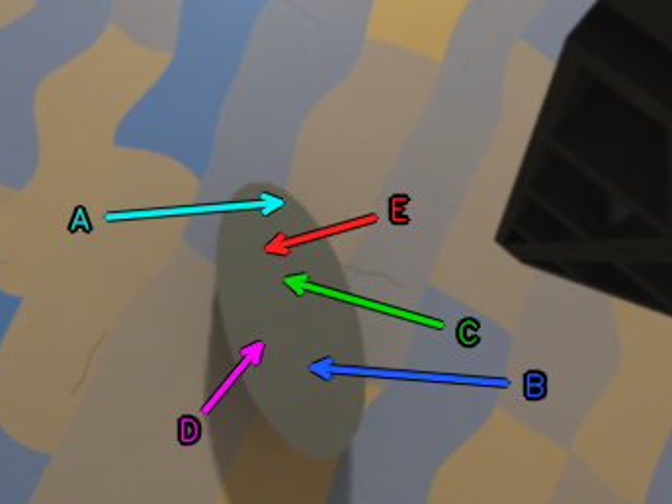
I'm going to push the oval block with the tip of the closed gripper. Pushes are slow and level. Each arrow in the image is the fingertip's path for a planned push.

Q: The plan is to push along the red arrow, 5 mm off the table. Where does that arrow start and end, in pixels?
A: From (374, 218) to (268, 248)

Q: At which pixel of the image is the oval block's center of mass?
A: (285, 311)

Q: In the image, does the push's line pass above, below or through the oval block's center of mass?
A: Above it

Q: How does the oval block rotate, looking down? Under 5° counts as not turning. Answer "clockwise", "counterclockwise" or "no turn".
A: counterclockwise
